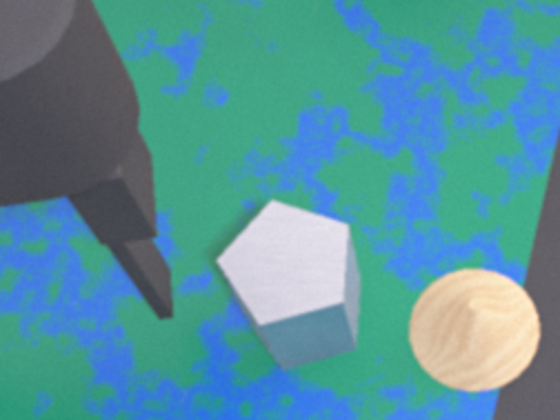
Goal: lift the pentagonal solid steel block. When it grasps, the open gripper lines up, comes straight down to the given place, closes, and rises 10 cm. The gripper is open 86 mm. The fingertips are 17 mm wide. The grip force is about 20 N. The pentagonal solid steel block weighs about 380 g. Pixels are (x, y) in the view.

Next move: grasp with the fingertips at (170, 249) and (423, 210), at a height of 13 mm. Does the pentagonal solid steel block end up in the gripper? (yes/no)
no
